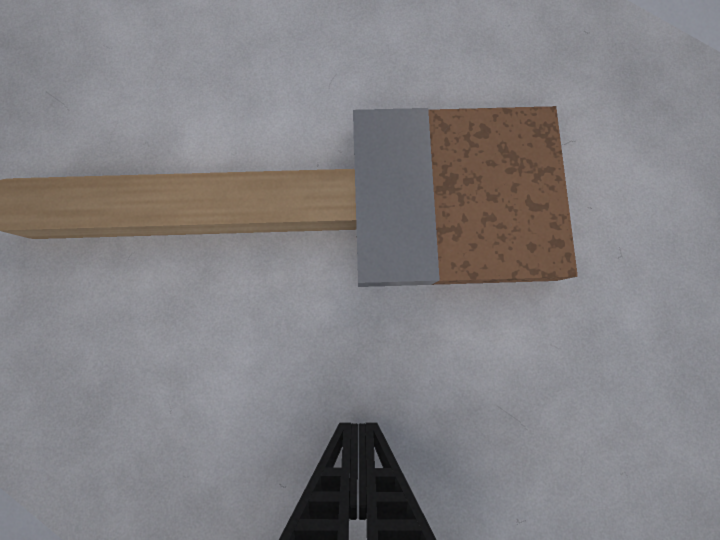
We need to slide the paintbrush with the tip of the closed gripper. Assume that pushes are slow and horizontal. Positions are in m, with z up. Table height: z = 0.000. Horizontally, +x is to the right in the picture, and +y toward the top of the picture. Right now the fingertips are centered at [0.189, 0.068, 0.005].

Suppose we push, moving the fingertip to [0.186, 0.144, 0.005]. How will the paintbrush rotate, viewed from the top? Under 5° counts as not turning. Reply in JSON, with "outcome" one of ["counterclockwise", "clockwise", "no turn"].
{"outcome": "no turn"}

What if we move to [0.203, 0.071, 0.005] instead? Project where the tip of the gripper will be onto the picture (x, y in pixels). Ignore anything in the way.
[399, 420]

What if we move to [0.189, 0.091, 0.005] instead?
[358, 356]

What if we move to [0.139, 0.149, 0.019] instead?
[199, 174]
